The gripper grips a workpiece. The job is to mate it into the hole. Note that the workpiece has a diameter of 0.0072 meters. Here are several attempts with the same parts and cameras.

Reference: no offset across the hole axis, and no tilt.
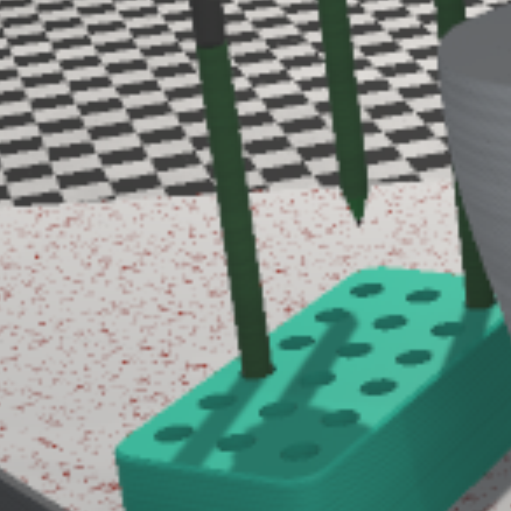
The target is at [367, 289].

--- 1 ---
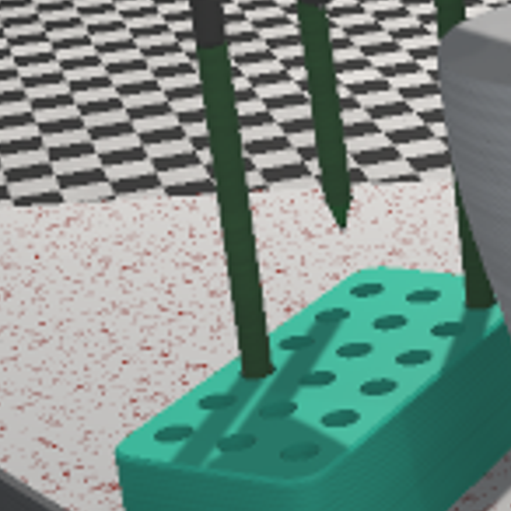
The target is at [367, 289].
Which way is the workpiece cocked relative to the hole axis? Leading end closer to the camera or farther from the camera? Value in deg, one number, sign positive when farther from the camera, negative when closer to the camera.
4
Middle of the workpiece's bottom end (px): [343, 232]
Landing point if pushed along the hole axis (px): [350, 290]

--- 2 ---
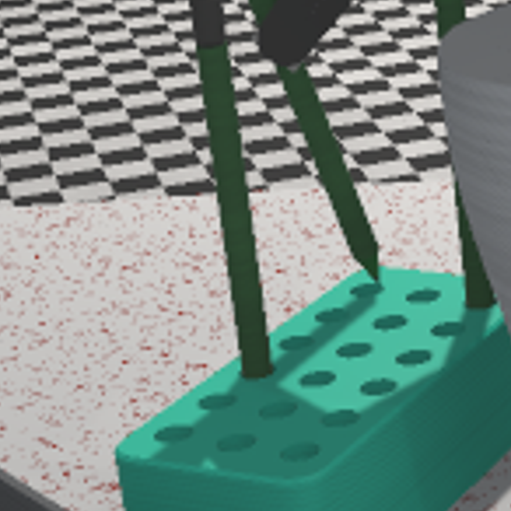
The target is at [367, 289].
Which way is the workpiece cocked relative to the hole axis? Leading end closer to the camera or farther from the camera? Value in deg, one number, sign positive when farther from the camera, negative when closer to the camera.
1
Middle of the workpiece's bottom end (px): [378, 283]
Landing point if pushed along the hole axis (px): [379, 288]

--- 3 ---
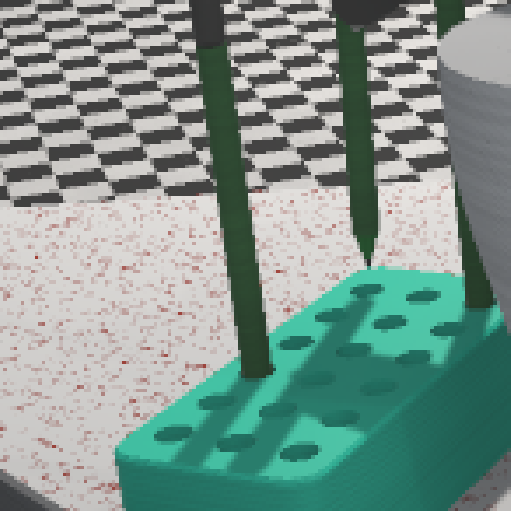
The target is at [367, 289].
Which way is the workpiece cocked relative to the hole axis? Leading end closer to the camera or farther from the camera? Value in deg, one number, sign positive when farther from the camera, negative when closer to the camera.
-10
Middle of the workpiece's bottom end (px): [368, 267]
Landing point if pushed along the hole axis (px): [371, 288]

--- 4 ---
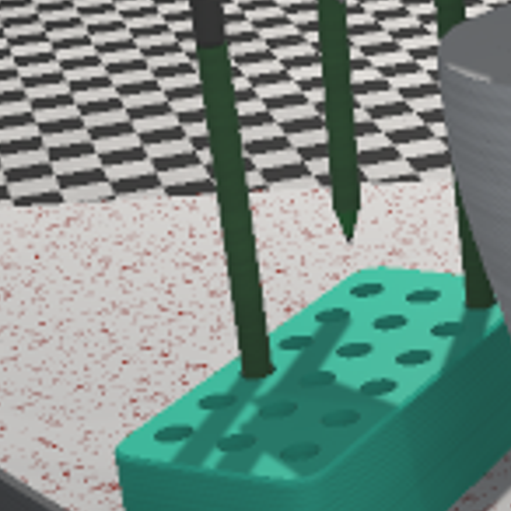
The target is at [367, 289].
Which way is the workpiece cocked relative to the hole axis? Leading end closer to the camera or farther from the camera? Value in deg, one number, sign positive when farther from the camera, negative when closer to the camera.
-9
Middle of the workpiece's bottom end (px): [349, 244]
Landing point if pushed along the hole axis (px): [355, 294]

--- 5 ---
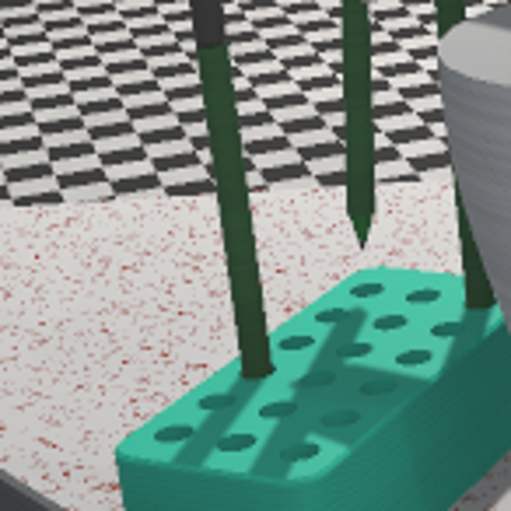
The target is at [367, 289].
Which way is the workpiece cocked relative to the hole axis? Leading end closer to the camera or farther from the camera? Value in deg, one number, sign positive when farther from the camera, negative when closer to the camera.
-10
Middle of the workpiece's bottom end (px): [362, 249]
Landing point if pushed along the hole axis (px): [367, 291]

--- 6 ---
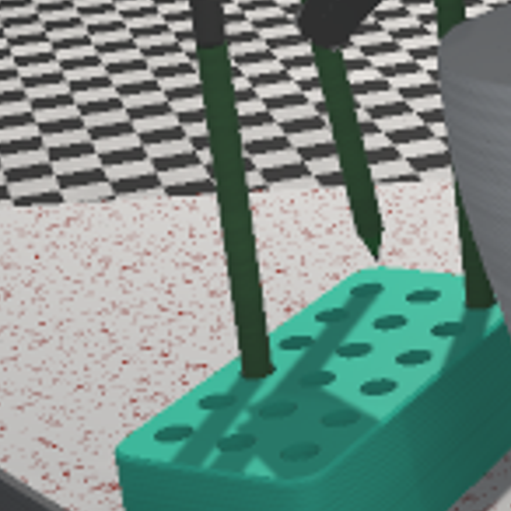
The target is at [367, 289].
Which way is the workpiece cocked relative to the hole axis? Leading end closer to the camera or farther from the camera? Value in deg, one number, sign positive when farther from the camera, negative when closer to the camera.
8
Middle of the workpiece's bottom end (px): [377, 260]
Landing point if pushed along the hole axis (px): [379, 276]

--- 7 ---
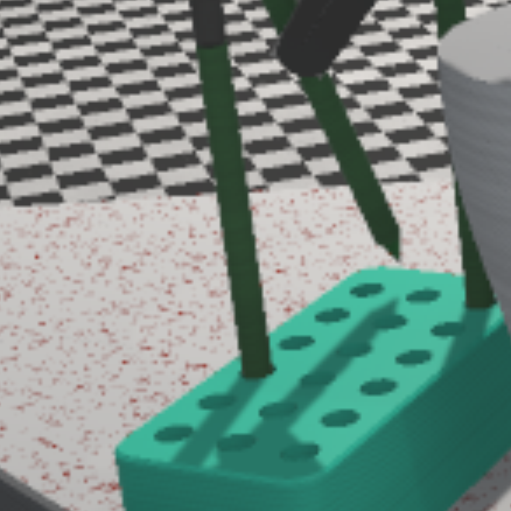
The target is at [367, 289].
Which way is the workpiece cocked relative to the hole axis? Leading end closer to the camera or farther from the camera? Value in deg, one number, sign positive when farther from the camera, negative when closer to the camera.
15
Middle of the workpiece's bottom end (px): [400, 262]
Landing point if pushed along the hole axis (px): [403, 288]
